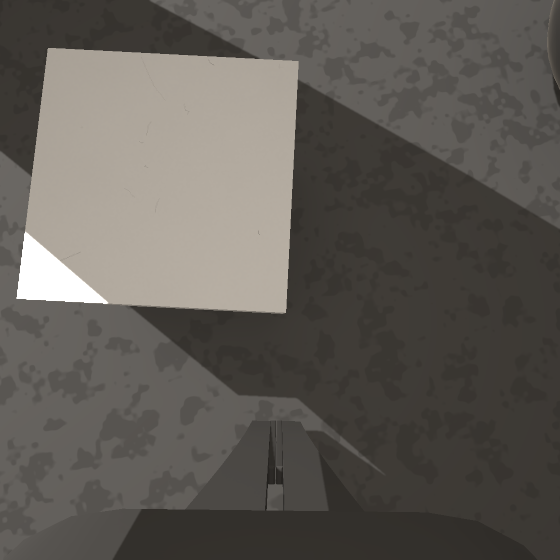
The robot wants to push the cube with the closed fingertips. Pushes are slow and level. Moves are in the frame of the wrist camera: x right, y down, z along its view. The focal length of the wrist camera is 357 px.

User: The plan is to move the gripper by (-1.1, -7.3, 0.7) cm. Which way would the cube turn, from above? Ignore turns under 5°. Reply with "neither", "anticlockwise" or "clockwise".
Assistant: anticlockwise

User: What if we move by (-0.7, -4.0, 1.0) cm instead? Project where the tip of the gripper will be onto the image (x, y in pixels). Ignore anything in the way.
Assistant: (259, 316)
